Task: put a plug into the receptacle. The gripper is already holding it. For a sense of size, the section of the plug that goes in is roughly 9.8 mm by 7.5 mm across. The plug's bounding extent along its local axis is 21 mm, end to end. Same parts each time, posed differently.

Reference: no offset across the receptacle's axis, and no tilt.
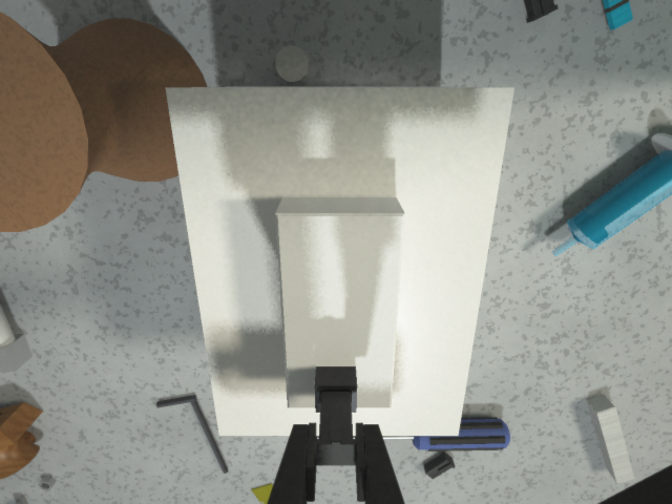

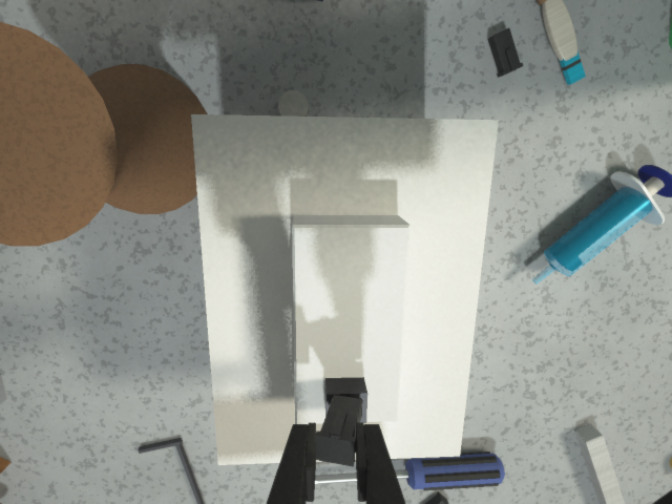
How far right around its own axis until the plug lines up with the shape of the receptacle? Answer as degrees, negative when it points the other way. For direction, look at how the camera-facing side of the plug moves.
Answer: -1

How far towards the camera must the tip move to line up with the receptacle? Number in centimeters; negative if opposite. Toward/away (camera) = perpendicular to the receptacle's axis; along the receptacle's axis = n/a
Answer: -0.20

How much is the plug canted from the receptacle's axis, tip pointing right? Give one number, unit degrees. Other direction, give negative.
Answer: 15
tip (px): (347, 406)
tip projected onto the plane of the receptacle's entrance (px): (346, 403)
